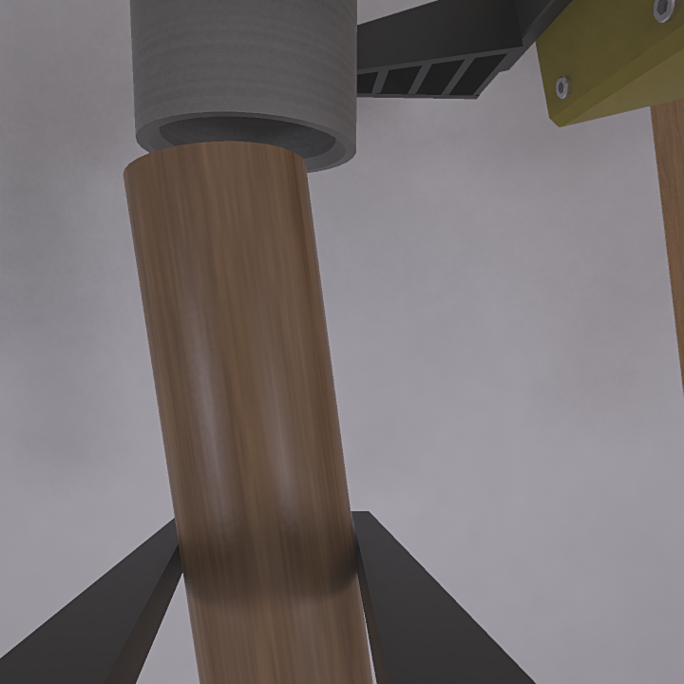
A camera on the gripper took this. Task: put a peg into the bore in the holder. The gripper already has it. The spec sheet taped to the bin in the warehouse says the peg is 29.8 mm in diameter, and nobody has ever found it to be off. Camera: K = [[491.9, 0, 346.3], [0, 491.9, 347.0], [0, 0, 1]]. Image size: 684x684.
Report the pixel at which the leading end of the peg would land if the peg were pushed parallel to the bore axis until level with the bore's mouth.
(217, 123)

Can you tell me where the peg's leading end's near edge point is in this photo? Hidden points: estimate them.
(213, 141)

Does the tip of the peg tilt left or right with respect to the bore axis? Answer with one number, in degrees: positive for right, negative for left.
-7

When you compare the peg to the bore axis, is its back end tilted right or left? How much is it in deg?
Right, 7°

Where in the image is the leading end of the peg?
(218, 174)

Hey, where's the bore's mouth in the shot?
(250, 150)

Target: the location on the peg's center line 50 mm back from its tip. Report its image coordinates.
(258, 463)

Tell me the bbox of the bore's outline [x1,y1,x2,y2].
[160, 120, 335, 171]

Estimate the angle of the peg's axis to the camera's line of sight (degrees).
73°

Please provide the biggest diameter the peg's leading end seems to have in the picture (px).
182 px

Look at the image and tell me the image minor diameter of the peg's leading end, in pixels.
57 px

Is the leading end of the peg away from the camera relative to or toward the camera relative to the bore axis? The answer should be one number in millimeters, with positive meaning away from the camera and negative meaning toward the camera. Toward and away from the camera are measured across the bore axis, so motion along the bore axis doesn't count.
-14.6

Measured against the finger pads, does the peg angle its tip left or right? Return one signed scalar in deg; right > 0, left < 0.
-7

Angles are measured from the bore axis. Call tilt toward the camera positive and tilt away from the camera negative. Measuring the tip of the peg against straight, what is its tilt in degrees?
-5°

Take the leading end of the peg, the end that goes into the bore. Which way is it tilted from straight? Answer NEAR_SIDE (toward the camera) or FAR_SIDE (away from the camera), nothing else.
FAR_SIDE

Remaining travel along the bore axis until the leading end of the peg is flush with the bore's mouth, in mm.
8.3 mm

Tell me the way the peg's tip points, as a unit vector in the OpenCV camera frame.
[-0.13, -0.99, -0.06]
